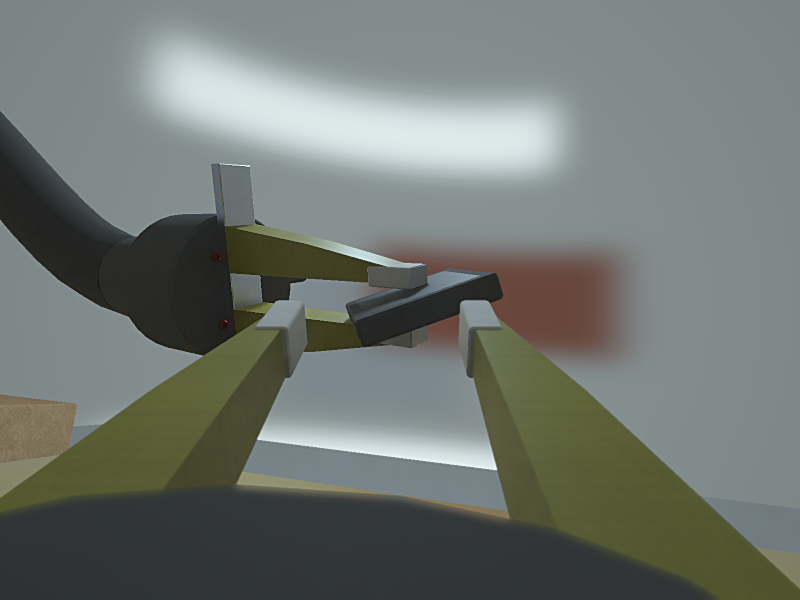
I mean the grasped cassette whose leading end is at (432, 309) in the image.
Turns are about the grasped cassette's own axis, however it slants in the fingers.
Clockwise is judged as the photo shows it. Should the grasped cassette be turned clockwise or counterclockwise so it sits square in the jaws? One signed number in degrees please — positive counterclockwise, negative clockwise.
-15
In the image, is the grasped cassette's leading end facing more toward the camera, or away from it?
toward
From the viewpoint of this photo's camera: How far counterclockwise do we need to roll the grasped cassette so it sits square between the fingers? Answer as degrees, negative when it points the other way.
-15
